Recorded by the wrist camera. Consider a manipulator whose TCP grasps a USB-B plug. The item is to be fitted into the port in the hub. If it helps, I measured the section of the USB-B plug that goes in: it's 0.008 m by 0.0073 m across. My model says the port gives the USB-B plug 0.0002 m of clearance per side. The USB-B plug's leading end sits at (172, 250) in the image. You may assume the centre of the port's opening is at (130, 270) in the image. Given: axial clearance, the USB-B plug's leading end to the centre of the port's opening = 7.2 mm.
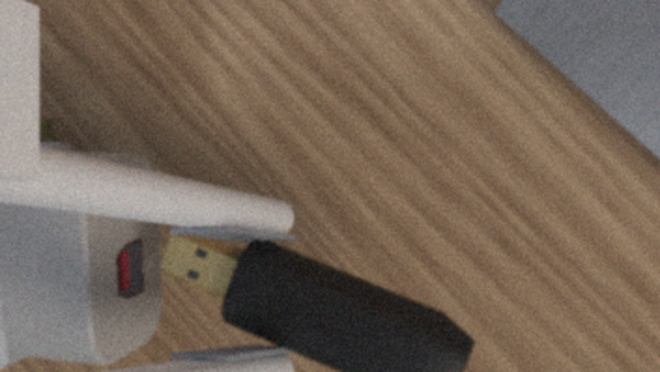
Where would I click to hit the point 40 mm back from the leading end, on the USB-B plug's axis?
(407, 349)
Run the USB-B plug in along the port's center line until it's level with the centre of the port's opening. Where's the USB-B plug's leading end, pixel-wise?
(131, 247)
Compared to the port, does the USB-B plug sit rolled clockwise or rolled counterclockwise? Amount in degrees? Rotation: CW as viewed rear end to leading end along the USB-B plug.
clockwise, 13.8°
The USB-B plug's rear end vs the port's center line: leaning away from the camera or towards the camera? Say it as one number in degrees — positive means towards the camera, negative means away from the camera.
-5.6
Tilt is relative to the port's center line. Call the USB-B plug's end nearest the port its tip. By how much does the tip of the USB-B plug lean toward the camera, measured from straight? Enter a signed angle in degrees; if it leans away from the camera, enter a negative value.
5.6°
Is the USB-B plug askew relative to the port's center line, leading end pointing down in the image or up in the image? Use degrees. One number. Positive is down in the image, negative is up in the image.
-17.8
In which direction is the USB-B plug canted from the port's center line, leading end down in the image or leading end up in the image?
up
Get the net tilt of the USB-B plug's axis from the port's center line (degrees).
18.7°
